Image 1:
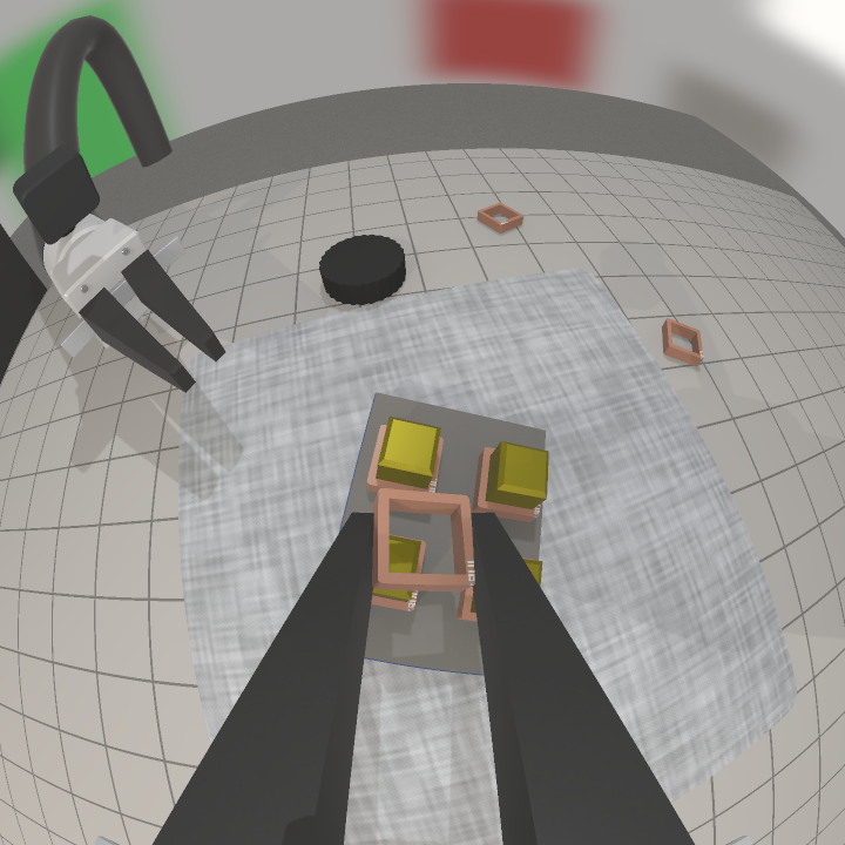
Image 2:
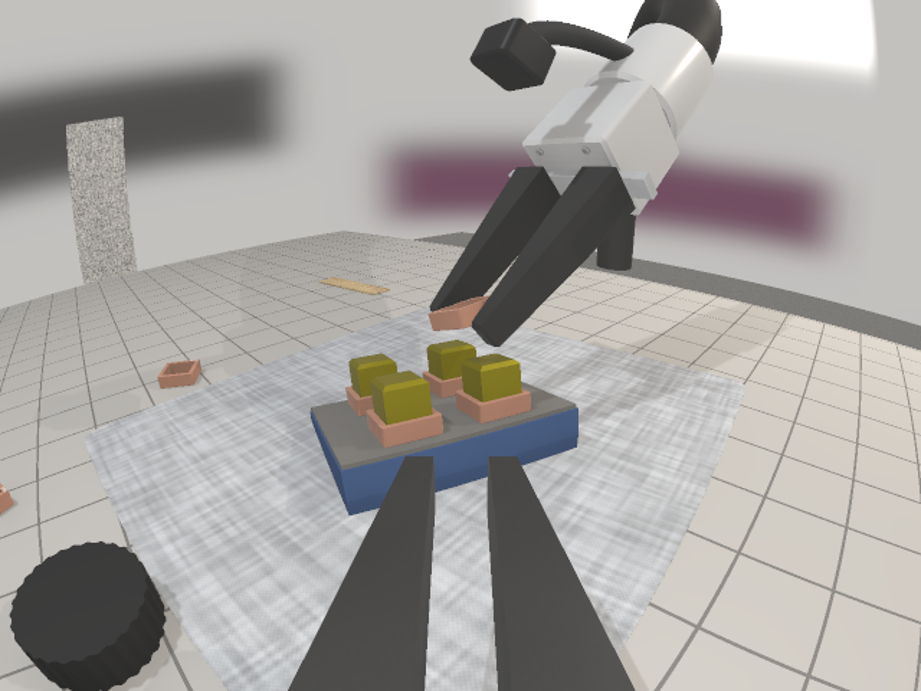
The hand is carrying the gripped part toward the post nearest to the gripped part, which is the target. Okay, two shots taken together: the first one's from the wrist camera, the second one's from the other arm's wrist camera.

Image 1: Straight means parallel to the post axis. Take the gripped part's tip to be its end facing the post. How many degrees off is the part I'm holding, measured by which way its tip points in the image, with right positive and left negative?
-8°
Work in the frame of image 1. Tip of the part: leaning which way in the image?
Left
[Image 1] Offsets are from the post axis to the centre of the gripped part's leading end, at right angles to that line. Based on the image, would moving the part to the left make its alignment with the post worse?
No
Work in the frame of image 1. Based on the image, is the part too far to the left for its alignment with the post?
No
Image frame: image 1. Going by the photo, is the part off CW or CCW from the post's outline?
It's off 10° CCW.
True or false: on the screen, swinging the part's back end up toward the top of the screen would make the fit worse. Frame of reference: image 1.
True
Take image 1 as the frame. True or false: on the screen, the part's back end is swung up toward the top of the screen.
True
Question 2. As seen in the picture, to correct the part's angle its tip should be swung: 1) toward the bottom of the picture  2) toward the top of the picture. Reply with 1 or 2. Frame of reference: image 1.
2
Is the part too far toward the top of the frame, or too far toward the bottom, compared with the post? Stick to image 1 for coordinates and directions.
Too far toward the top
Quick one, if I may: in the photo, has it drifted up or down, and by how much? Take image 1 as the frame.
Up, 3.4 mm
